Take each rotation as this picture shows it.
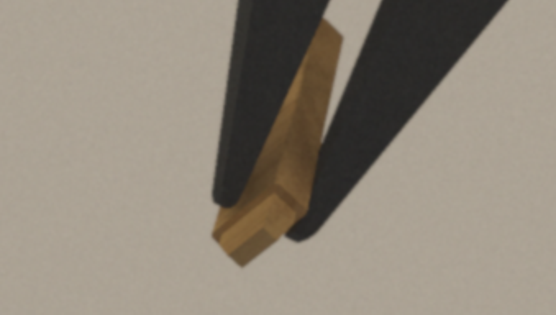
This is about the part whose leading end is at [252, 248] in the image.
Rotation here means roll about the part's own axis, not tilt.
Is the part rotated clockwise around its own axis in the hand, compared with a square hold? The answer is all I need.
Yes

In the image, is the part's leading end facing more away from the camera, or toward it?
Toward
